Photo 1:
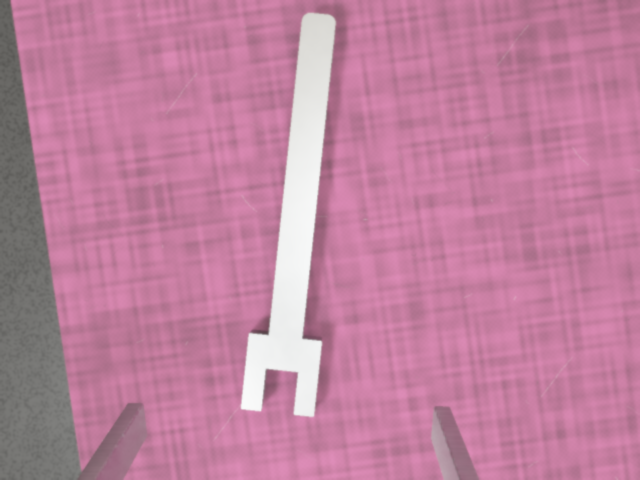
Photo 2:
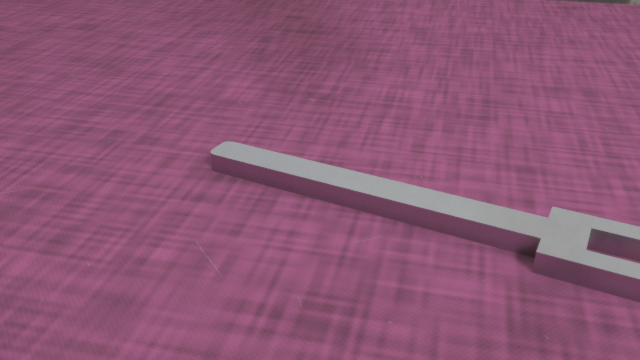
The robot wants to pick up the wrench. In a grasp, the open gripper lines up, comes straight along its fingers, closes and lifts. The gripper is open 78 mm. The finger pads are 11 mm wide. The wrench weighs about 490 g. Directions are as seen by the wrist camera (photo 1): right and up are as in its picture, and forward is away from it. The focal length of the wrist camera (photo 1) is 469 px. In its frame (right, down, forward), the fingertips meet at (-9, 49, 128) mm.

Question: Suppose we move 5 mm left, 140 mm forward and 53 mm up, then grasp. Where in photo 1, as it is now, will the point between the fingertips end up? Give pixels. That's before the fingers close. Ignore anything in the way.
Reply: (296, 233)

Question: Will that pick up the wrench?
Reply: No.

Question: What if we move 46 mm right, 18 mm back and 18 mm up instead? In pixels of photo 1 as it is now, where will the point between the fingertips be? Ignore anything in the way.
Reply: (477, 373)

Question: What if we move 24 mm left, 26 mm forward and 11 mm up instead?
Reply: (221, 355)

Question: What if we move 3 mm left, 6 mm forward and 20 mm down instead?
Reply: (281, 479)

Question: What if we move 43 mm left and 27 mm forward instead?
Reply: (165, 387)

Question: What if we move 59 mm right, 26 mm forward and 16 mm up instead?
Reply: (472, 339)

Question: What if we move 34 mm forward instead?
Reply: (295, 381)

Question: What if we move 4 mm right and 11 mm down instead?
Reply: (304, 461)
